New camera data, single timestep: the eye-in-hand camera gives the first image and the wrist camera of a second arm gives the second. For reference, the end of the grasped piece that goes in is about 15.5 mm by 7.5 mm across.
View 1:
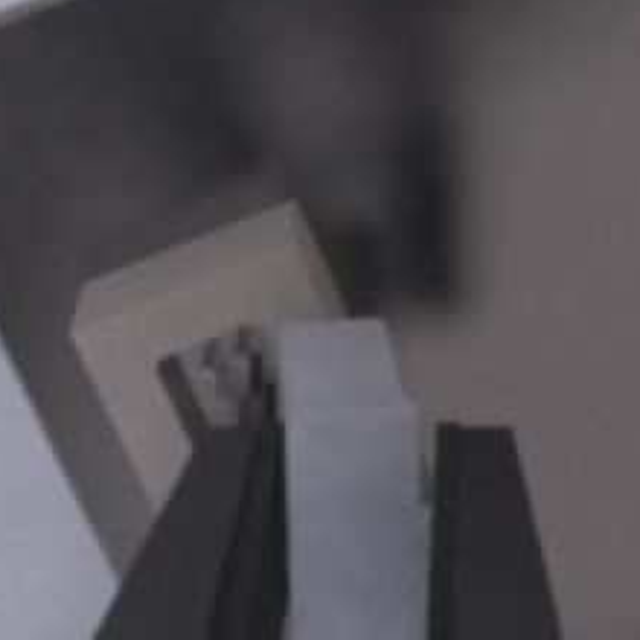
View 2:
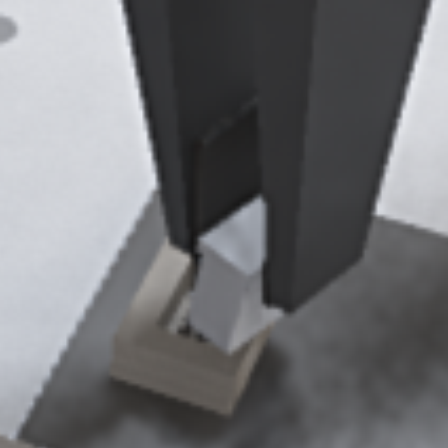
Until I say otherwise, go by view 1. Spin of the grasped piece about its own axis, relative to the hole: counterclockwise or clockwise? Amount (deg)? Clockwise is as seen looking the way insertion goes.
21 deg clockwise

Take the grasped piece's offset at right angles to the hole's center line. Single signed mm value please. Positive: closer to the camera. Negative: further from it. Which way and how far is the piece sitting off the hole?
1.5

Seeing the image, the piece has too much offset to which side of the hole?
The right

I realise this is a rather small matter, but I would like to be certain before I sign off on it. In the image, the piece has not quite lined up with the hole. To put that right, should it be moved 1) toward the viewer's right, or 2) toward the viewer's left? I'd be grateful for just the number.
2

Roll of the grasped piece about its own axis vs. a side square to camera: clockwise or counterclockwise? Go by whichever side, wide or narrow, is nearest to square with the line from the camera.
clockwise

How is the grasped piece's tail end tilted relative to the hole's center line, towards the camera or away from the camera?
towards

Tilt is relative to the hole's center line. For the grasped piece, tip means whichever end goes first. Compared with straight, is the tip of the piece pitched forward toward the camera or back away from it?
The tip is pitched back away from the camera.
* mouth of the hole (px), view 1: [251, 438]
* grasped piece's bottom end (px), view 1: [332, 424]
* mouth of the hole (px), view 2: [205, 295]
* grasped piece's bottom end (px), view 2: [244, 310]
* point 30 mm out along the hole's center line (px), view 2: [225, 127]
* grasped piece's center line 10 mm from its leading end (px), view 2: [259, 258]
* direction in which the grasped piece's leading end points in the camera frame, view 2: [0.01, 0.70, 0.71]
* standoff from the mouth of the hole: 0.7 mm
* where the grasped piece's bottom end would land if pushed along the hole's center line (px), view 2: [244, 313]
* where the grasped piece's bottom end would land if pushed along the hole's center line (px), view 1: [332, 419]
